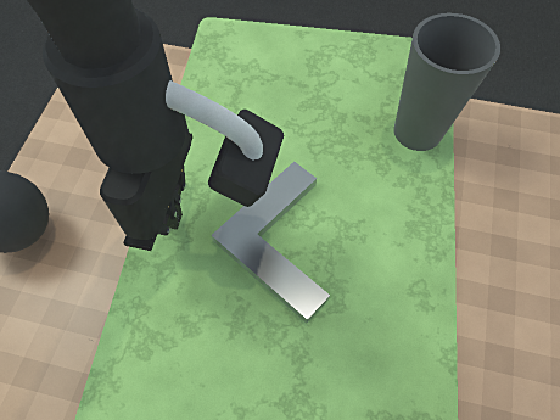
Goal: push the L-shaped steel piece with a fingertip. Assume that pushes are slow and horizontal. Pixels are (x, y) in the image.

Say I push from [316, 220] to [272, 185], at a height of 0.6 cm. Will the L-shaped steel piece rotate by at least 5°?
Yes.
